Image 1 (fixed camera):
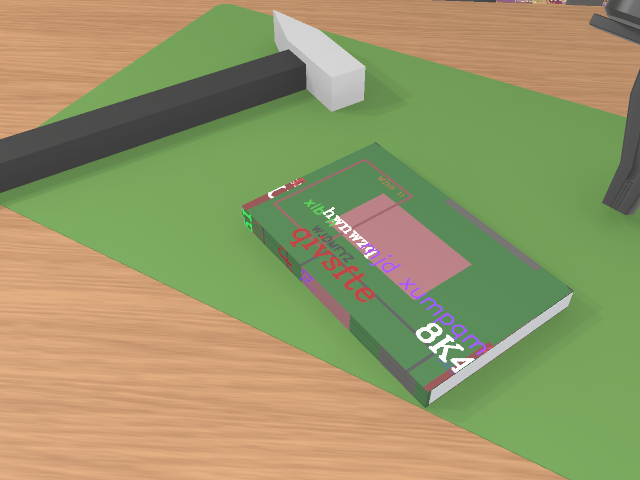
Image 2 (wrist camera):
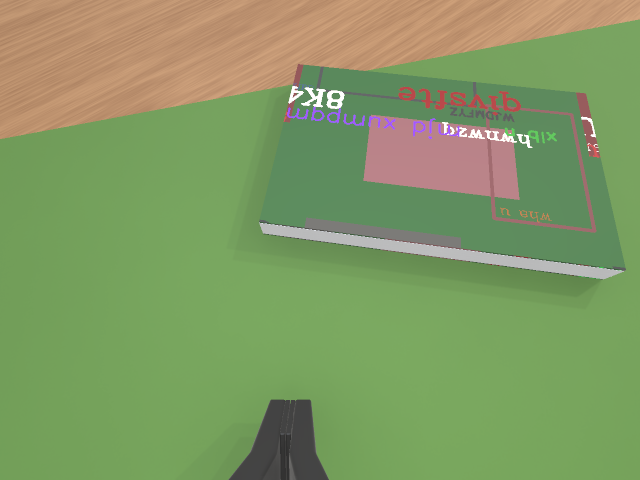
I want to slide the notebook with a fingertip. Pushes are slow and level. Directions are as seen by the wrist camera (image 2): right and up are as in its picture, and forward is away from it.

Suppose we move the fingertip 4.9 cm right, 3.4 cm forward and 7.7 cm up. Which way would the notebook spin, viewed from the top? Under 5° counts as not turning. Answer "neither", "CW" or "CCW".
neither

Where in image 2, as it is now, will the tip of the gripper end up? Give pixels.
(413, 200)

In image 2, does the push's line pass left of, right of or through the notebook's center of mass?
Through it

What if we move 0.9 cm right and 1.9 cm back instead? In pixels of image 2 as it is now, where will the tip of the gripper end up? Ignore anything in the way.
(317, 462)

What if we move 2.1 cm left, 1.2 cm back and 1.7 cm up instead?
(217, 387)

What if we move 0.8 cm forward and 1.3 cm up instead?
(292, 374)
